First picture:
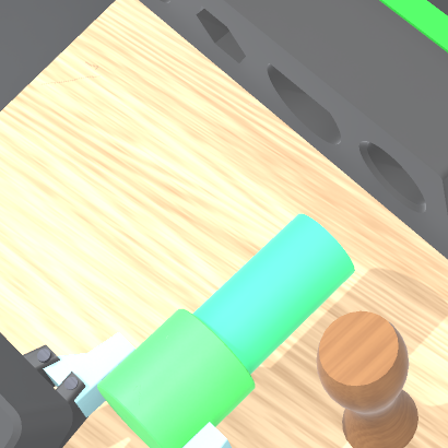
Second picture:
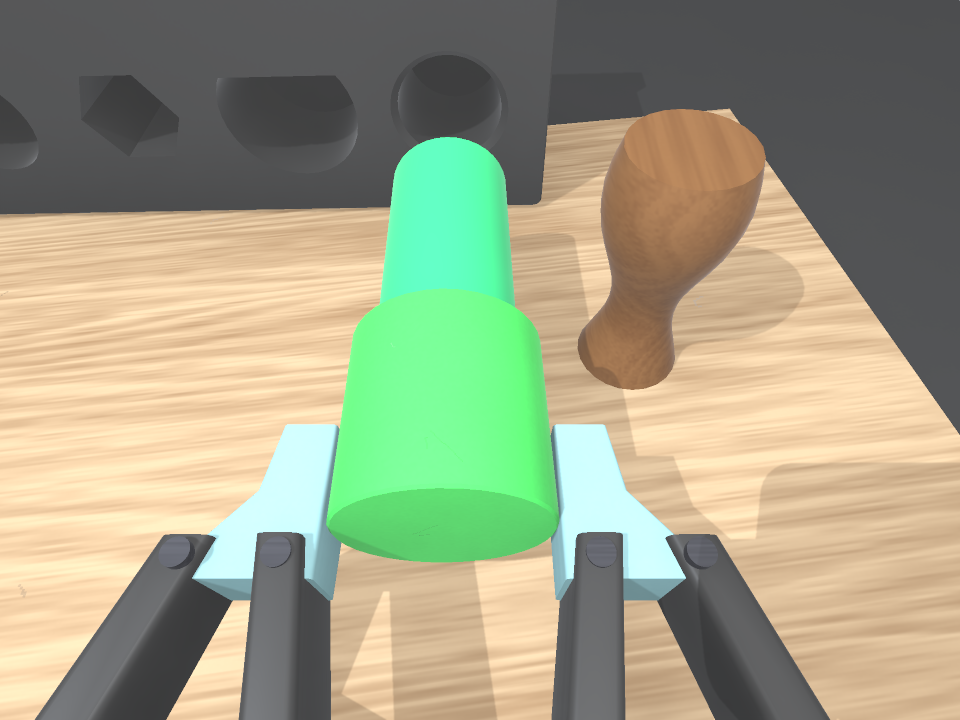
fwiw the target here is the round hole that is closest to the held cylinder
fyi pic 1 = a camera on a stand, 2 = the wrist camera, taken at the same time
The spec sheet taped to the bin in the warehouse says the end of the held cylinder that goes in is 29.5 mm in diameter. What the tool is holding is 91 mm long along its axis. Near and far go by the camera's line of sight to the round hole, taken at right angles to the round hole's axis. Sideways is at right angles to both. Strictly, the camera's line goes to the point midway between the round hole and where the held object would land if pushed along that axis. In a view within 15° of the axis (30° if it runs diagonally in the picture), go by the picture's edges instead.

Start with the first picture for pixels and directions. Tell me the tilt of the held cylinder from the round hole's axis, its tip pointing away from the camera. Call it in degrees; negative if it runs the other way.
1
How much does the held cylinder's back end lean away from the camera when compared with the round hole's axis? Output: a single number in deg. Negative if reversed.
-1
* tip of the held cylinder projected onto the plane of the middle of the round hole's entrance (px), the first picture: (394, 179)
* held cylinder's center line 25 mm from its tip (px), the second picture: (448, 254)
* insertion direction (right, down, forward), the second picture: [0.00, -0.82, 0.57]
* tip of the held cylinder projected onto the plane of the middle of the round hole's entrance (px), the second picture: (453, 113)
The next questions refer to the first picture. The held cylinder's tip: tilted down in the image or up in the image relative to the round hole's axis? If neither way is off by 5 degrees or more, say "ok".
ok
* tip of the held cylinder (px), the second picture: (449, 188)
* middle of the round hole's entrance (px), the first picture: (392, 177)
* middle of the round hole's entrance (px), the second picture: (449, 111)
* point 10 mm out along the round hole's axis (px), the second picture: (448, 131)
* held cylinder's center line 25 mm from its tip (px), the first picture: (275, 291)
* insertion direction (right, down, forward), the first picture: [0.67, -0.62, 0.40]
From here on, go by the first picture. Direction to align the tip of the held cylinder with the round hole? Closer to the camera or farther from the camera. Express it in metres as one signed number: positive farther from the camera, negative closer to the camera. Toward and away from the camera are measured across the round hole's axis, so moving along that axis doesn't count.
0.0001
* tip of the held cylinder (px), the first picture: (325, 243)
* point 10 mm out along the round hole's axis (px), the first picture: (373, 194)
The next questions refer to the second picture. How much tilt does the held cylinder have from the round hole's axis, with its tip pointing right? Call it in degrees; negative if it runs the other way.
-1
